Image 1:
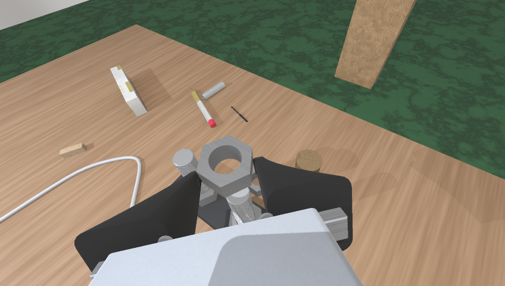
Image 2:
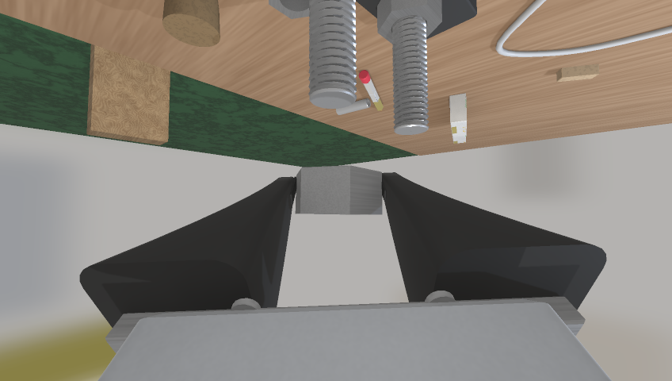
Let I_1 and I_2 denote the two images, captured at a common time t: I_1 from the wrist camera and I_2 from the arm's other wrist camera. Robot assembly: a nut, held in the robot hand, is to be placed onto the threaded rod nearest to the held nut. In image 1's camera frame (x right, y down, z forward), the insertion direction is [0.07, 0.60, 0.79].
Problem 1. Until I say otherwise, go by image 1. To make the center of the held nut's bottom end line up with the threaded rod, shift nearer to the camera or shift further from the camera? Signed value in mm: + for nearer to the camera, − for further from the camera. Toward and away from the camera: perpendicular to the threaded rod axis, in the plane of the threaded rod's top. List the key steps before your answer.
Image 1: leading end at (228, 171), threaded rod at (237, 192)
Image 2: leading end at (337, 173), threaded rod at (332, 100)
Let g be the gap along the axis, d the offset away from image 1's camera, and s the offset to the right in image 1
s ≈ -1.2 mm
In image 1 it looks 15.2 mm out along the axis: 0.42 g + 0.91 d + 0.01 s = 15.2
In image 2 it looks 28.5 mm out along the axis: 0.93 g + 0.37 d + 0.06 s = 28.5
Solving: g = 29.5 mm, d = 3.1 mm
Final answer: 3.1
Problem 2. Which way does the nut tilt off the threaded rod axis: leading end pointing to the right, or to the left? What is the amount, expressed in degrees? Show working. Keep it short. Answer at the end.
Leading end at (228, 171)
10 mm back along its center line: (226, 164)
If it were straight, that would be at (226, 164)
The difference has a component of 0.2 px to the right
At about 1.58 px/mm, that's 0.2 / 1.58 = 0.1 mm
Its rear end leans asin(0.1 / 10) = 1° that way, so its leading end points to the left
Final answer: 1 degree left
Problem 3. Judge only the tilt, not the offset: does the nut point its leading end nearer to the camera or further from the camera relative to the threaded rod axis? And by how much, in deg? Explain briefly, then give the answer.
If it were straight, the nut would be seen about 31° from end-on
It's seen about 28° from end-on
Its rear end leans 31 - 28 = 3° nearer to the camera, so its leading end points further from the camera
Final answer: 3 degrees further
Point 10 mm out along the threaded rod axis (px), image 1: (235, 187)
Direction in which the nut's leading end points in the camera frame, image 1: [0.04, 0.58, 0.82]
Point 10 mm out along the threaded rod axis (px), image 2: (332, 124)
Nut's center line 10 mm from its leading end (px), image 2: (336, 197)
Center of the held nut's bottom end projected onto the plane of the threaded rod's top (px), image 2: (336, 103)
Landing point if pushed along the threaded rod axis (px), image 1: (234, 189)
